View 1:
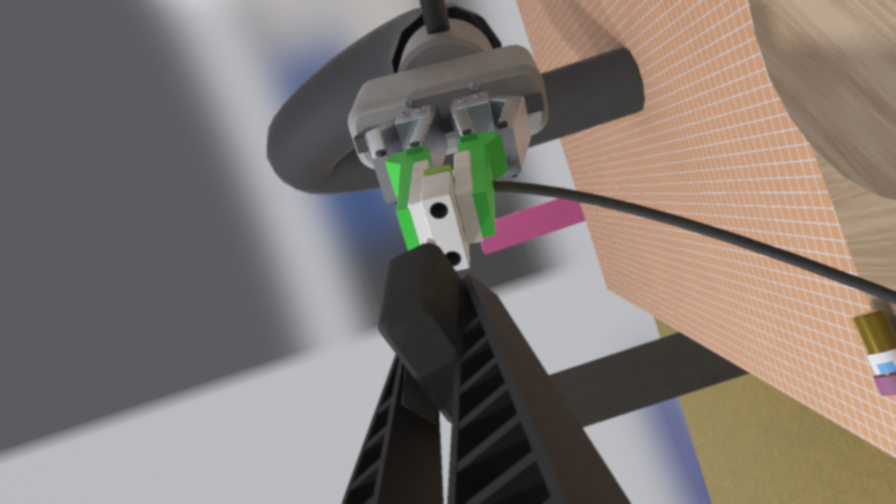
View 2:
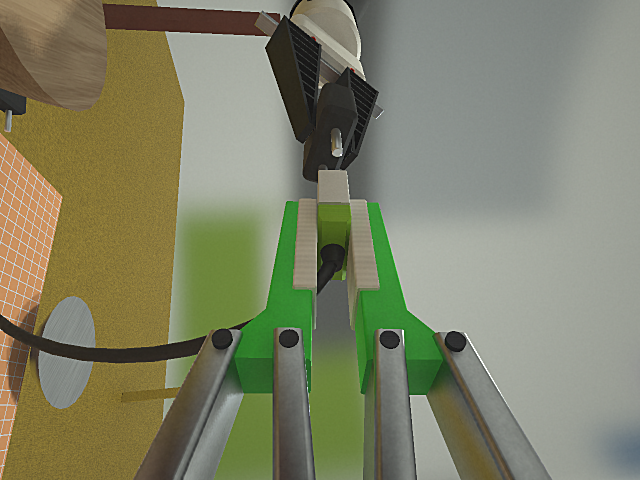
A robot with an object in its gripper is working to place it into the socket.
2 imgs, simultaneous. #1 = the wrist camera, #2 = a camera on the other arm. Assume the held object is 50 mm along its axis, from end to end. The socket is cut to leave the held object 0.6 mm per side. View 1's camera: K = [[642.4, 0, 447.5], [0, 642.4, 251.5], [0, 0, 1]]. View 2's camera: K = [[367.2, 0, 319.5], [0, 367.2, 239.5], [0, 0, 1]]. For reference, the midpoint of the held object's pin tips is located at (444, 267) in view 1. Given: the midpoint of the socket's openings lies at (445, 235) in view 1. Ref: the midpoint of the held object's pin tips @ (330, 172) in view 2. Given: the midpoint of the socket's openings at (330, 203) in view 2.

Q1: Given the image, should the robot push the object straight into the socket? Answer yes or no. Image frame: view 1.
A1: No. Turn the object 16° clockwise, as seen from its back end. Then guide it straight in.

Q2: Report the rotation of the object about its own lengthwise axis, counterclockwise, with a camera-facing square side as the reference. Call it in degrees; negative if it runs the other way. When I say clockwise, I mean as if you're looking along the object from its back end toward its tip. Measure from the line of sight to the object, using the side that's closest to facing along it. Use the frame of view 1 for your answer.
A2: 30

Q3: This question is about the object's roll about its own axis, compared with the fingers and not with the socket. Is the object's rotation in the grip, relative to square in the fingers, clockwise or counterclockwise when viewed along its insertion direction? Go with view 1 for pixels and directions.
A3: Clockwise

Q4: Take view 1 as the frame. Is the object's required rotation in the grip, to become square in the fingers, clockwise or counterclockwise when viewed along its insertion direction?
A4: Counterclockwise
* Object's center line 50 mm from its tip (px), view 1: (443, 372)
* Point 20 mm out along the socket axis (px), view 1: (445, 265)
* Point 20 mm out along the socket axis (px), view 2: (329, 174)
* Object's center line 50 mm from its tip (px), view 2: (327, 120)
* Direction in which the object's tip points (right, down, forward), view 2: [0.01, 0.67, -0.74]
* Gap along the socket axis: 21 mm
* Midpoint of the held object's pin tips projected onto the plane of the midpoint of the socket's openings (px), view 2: (331, 202)
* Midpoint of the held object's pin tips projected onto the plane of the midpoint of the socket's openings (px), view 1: (445, 234)

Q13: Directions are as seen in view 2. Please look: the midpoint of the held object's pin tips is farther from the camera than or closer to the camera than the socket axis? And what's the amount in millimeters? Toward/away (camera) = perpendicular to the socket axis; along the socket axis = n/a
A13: 0 mm
